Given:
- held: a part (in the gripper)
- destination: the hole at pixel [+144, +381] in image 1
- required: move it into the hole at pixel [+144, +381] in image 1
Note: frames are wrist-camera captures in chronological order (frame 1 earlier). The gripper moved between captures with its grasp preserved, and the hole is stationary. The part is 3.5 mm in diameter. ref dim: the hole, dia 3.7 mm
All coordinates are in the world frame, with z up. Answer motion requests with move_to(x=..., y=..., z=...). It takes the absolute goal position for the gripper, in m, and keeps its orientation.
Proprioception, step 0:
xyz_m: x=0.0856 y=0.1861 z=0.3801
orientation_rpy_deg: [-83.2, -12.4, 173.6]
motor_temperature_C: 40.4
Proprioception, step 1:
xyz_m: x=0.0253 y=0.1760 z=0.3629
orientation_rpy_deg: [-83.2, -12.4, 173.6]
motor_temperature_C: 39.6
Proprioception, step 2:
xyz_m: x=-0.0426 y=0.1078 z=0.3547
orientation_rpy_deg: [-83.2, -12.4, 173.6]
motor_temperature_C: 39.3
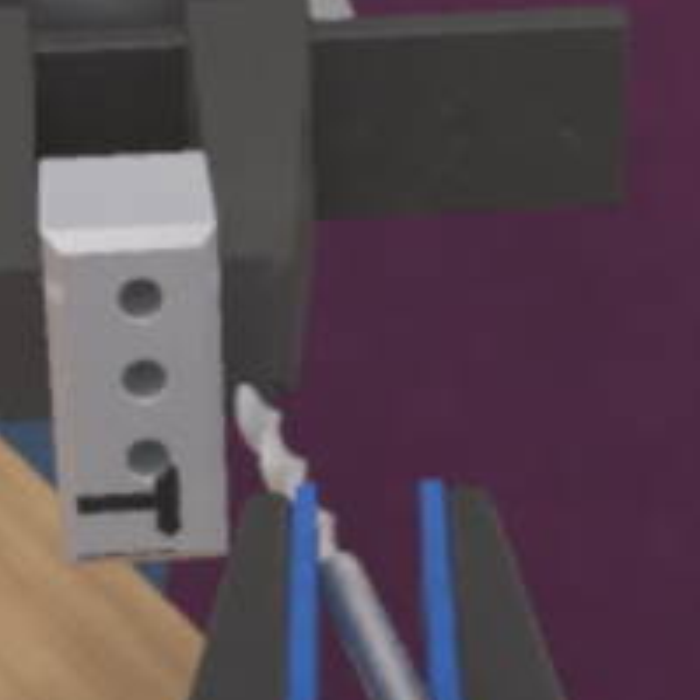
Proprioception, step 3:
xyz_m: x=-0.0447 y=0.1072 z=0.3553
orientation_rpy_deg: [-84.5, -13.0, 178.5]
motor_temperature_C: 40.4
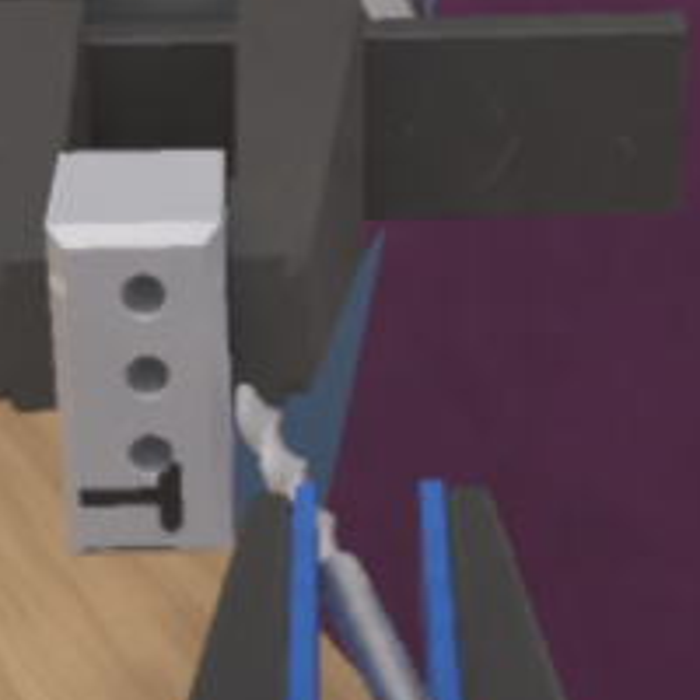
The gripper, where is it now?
x=-0.0447 y=0.1072 z=0.3553
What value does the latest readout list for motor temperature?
40.4 C
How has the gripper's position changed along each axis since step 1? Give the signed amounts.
x=-0.0700 y=-0.0688 z=-0.0076
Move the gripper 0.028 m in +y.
move_to(x=-0.0447, y=0.1352, z=0.3553)
